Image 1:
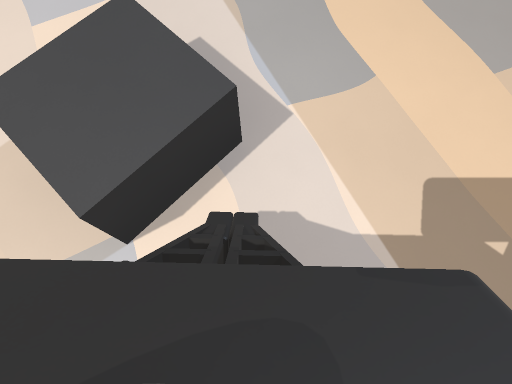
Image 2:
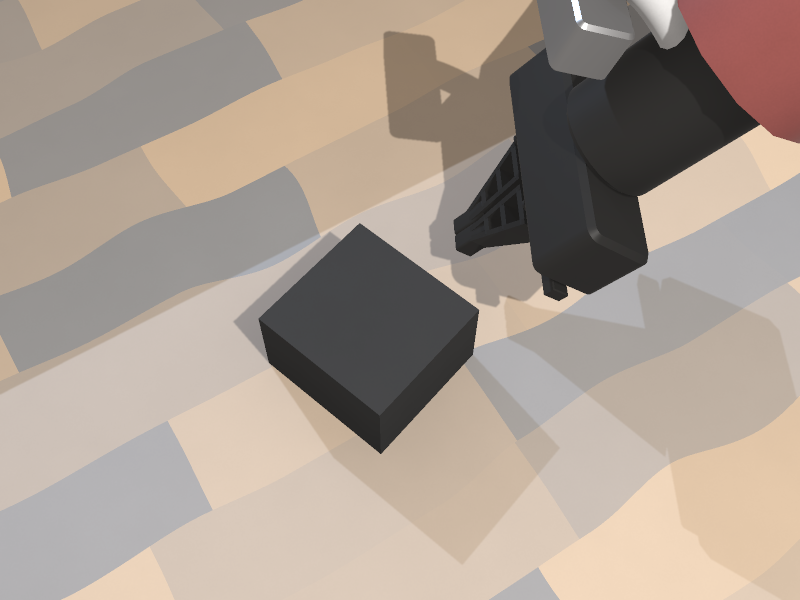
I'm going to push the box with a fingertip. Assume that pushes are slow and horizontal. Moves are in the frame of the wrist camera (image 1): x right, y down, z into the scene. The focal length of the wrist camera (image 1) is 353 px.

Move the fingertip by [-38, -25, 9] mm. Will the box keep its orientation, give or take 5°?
No
